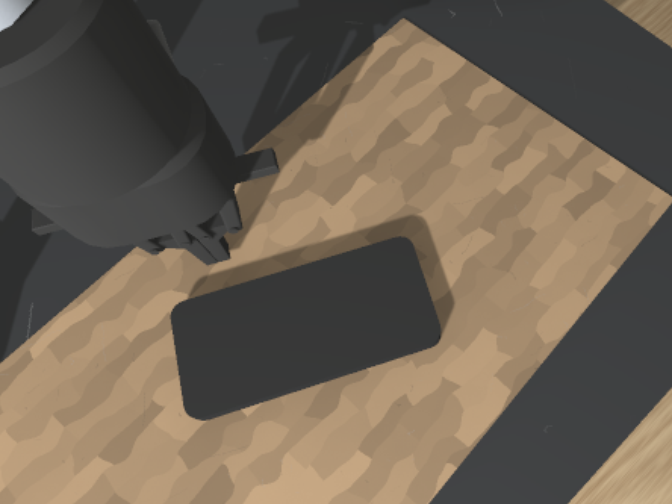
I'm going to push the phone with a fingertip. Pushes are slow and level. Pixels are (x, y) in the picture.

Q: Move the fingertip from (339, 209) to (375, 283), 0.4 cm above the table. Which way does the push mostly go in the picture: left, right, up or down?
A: down

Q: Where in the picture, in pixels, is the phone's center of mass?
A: (306, 324)

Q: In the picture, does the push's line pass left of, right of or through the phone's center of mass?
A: Right of it

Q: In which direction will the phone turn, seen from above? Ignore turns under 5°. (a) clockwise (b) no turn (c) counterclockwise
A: a
